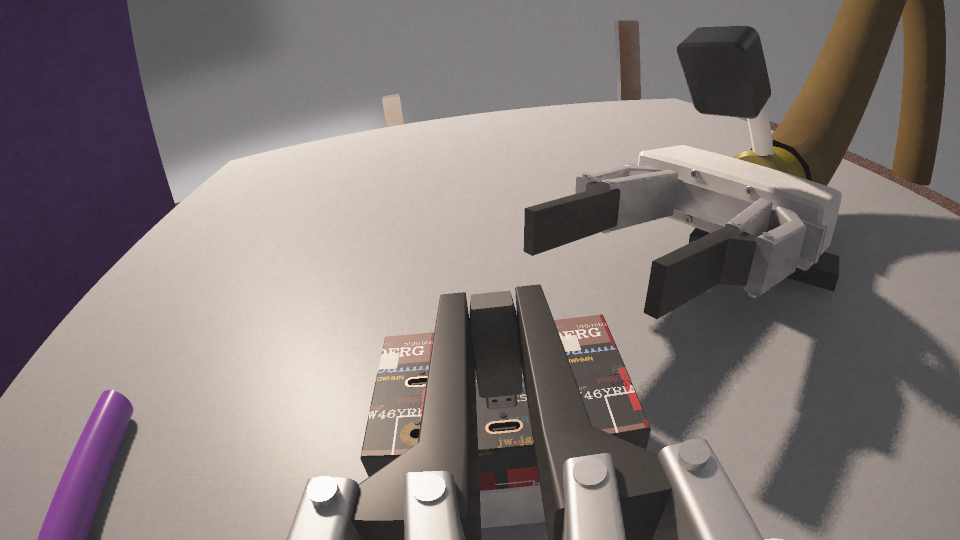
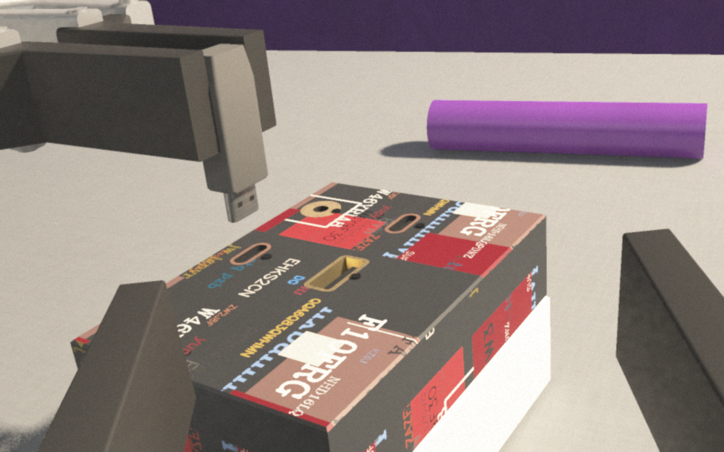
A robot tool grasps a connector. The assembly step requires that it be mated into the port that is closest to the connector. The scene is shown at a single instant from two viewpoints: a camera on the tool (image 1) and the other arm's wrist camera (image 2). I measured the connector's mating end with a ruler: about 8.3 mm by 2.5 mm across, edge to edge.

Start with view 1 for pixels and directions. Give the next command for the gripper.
It's lined up and straight, so slide it straight in.
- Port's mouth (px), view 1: [504, 426]
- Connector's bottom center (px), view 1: [502, 405]
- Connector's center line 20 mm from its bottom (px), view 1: [496, 348]
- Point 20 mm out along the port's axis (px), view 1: [499, 374]
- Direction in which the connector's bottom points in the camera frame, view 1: [0.11, 0.86, 0.49]
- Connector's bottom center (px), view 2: [243, 215]
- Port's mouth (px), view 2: [250, 253]
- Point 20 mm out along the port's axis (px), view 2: [235, 163]
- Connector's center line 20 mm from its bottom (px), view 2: [228, 121]
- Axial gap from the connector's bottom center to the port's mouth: 8.8 mm
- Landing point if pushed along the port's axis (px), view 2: [250, 253]
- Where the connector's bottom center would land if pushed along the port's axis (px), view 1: [504, 426]
